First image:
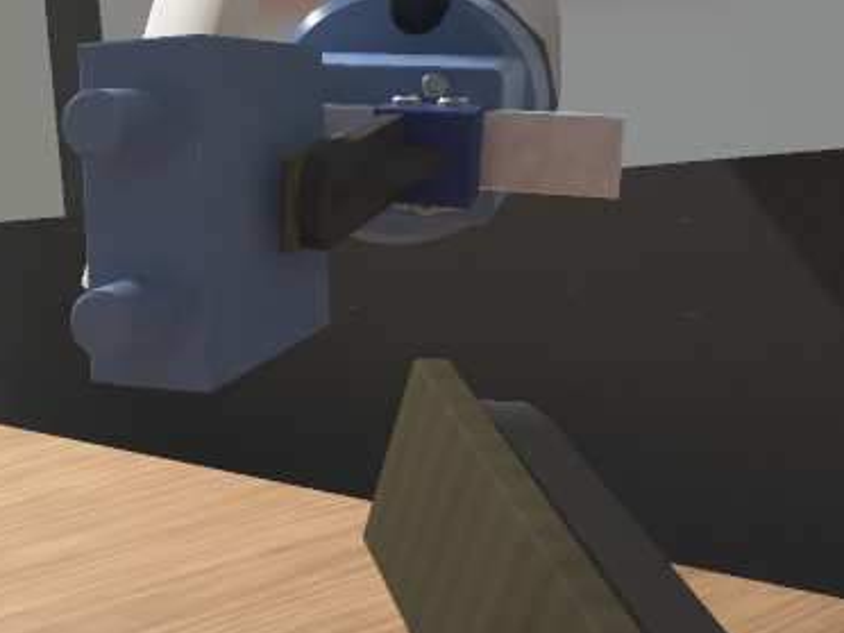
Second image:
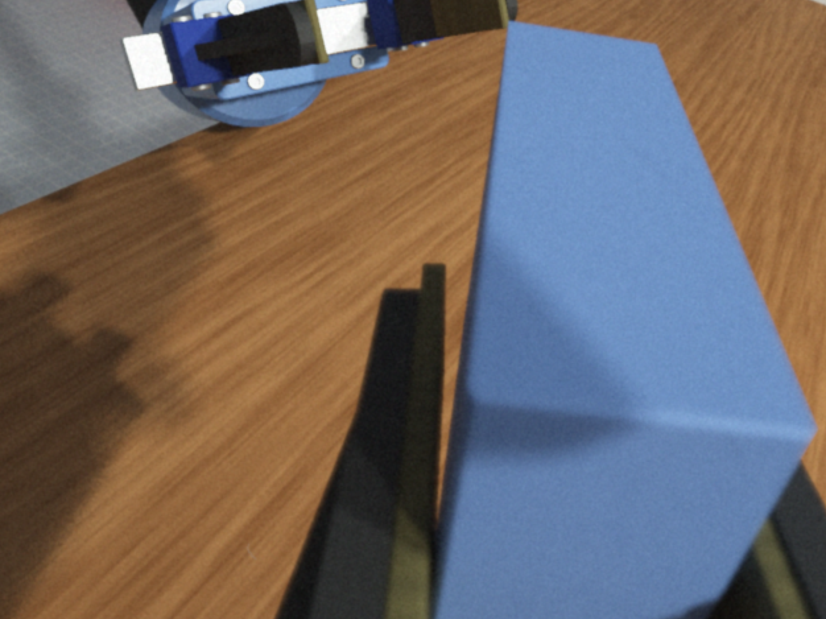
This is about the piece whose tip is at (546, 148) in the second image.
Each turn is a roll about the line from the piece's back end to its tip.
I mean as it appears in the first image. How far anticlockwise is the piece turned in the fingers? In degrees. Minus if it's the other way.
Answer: 5

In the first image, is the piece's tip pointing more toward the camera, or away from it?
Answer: Toward

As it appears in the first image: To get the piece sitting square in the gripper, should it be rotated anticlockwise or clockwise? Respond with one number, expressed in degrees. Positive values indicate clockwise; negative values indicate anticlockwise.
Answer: 5

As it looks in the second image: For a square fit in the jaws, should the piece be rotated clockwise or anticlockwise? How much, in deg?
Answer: 5° anticlockwise
